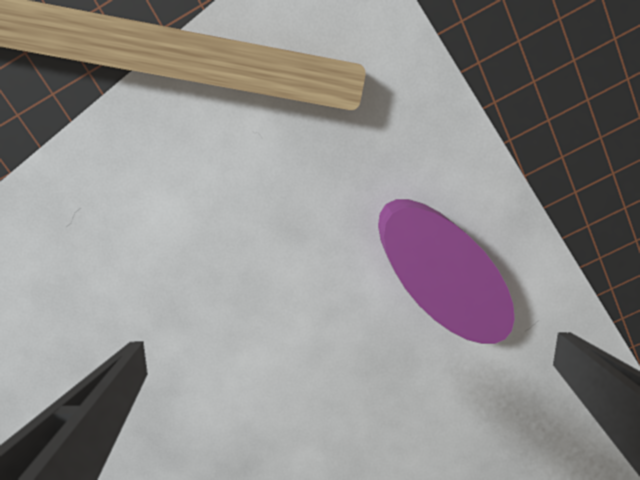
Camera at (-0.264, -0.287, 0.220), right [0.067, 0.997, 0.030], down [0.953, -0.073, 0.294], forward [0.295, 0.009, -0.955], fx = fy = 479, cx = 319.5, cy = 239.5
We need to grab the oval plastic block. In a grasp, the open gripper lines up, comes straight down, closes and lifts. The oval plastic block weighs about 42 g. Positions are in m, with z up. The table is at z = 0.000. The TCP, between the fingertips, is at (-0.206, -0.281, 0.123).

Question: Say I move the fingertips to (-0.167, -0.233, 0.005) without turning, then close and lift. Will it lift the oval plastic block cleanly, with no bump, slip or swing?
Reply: Yes.
